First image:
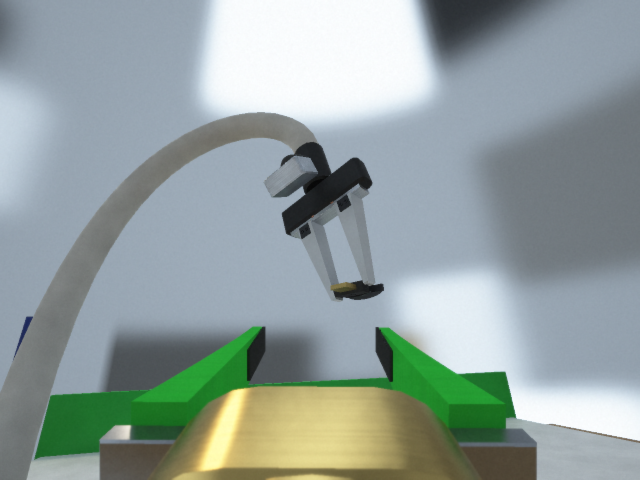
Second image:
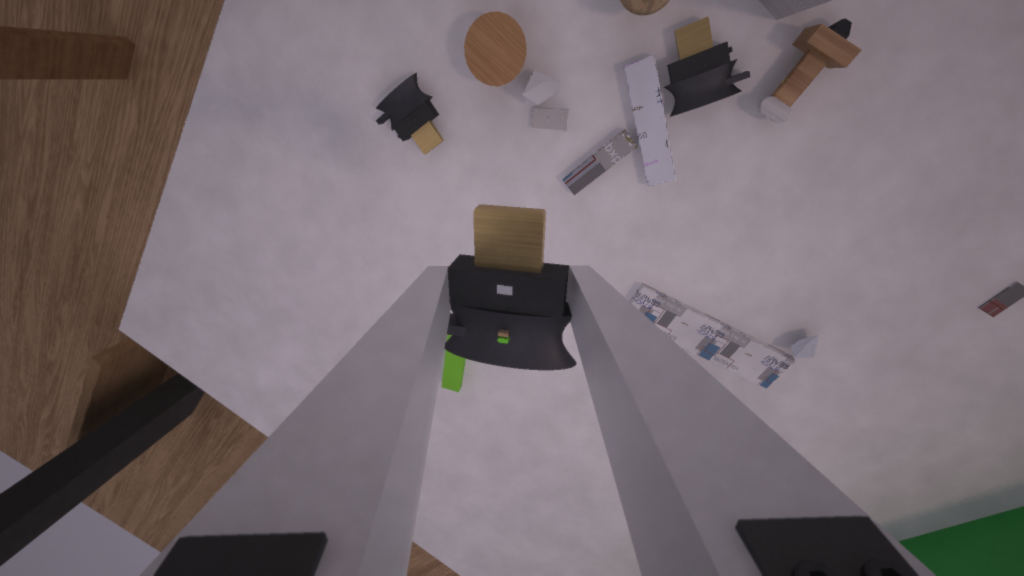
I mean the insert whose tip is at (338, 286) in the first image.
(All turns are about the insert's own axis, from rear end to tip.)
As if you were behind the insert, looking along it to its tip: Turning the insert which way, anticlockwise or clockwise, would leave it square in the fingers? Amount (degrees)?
clockwise, 15°
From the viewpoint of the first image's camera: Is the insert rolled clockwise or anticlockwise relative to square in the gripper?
clockwise
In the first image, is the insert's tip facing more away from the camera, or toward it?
toward
